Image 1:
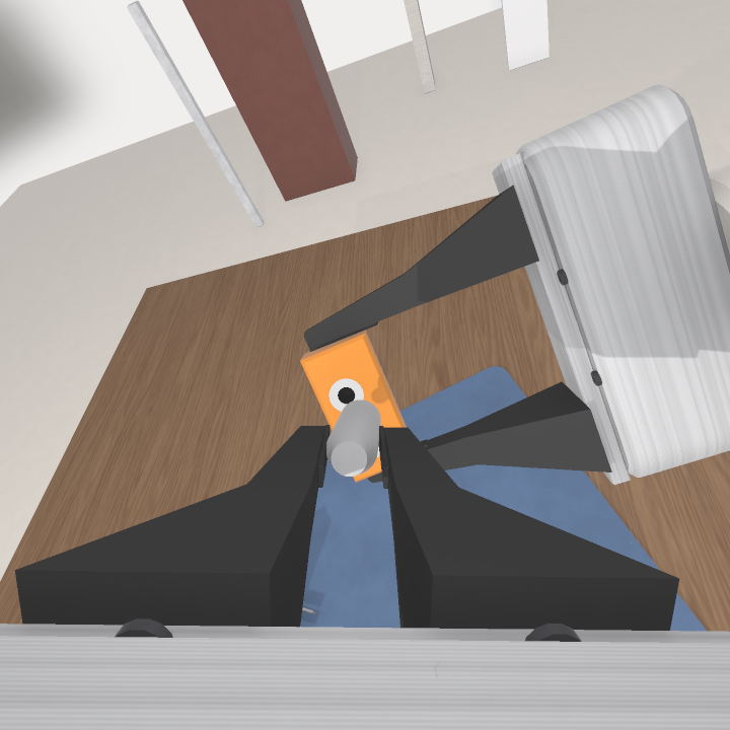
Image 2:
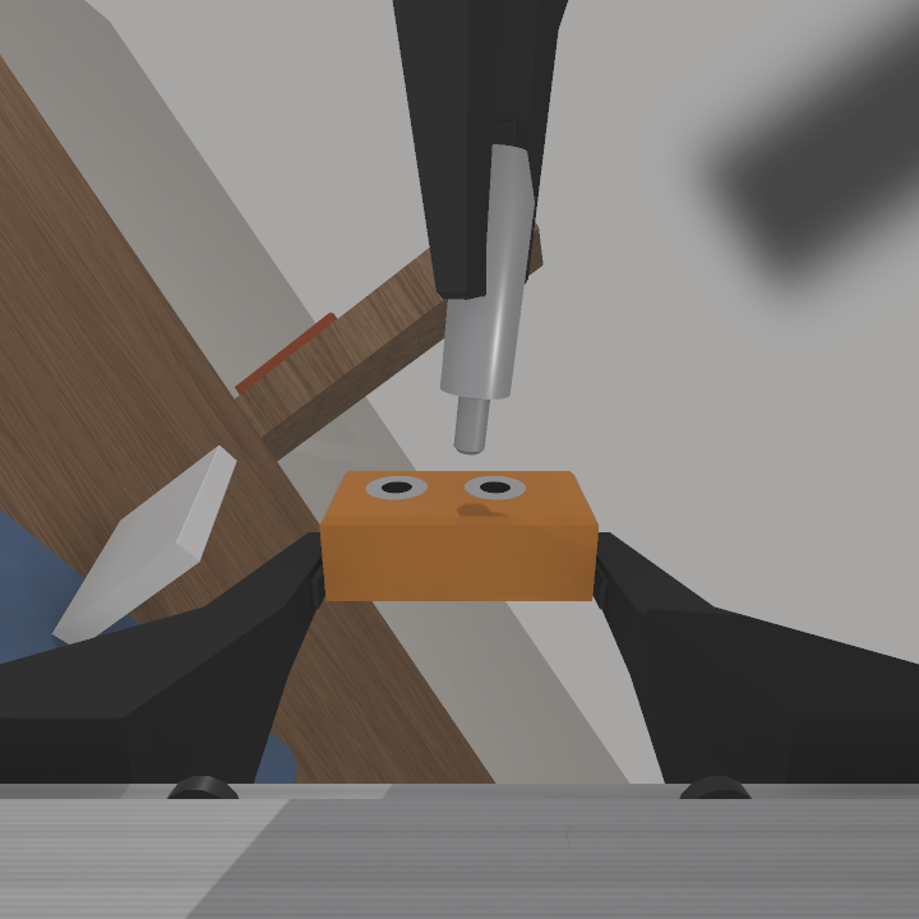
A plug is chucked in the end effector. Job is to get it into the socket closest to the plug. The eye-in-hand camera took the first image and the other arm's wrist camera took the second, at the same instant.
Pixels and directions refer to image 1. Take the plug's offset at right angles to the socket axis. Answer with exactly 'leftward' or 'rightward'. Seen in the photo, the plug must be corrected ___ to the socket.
leftward

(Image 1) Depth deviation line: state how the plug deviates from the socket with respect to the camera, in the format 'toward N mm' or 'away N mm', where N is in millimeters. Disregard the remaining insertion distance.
away 3.0 mm

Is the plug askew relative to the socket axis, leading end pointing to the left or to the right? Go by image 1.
right

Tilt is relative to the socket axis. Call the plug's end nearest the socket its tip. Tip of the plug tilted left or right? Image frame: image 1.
Right

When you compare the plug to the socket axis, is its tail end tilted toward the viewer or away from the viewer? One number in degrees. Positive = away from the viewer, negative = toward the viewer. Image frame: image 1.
-4

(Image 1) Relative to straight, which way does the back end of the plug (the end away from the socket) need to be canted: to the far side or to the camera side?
Far side

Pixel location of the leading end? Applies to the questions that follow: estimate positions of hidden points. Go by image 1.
(362, 412)

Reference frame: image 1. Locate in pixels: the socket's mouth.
(346, 395)

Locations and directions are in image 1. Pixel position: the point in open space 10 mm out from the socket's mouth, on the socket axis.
(345, 403)

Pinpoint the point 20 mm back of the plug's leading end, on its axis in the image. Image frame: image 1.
(358, 427)

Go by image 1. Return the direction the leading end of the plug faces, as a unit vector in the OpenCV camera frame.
[0.06, -0.11, 0.99]

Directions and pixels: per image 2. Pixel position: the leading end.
(468, 451)

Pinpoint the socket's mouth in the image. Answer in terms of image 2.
(495, 487)

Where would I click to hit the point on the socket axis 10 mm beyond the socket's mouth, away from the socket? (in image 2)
(496, 436)

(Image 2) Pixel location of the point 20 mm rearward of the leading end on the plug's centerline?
(480, 338)

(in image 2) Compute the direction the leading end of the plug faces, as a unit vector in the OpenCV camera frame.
[-0.10, 0.94, 0.32]

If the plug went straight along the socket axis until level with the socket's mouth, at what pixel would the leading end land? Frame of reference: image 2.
(468, 495)

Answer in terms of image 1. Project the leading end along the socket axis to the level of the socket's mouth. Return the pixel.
(362, 404)
